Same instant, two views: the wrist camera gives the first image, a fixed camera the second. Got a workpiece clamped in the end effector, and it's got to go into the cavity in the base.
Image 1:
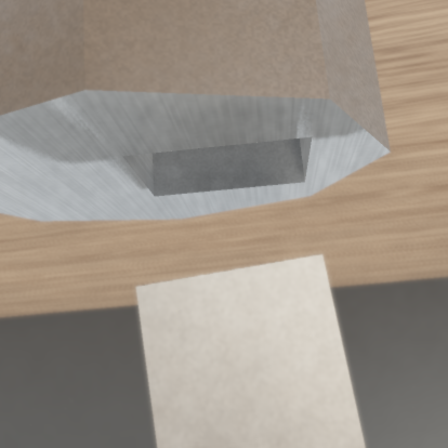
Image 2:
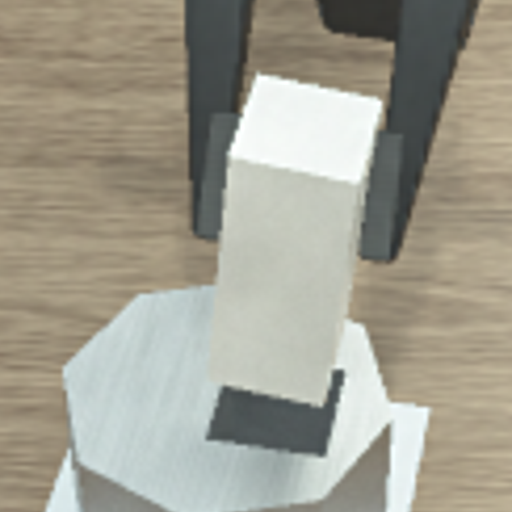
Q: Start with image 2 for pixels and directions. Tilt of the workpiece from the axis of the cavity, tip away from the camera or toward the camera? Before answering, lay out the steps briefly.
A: If it were straight, the workpiece would be seen about 45° from end-on
It's seen about 43° from end-on
Its tail end leans 45 - 43 = 2° toward the camera, so its tip points away from the camera
Answer: Away
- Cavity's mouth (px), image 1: (223, 170)
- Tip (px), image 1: (232, 278)
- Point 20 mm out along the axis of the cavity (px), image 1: (235, 314)
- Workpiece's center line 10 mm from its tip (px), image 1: (246, 354)
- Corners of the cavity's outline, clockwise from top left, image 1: (122, 156), (312, 136), (305, 182), (154, 196)
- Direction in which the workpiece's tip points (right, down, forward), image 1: [-0.16, -0.94, 0.32]
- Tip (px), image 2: (277, 352)
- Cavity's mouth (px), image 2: (277, 404)
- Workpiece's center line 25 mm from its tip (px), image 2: (289, 261)
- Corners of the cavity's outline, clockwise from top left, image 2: (231, 353), (347, 370), (325, 457), (204, 439)
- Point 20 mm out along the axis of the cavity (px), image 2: (277, 333)
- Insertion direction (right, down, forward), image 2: [-0.03, 0.72, 0.70]
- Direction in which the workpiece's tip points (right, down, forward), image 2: [-0.11, 0.69, 0.72]
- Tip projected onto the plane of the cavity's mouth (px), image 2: (277, 405)
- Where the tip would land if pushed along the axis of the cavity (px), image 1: (223, 171)
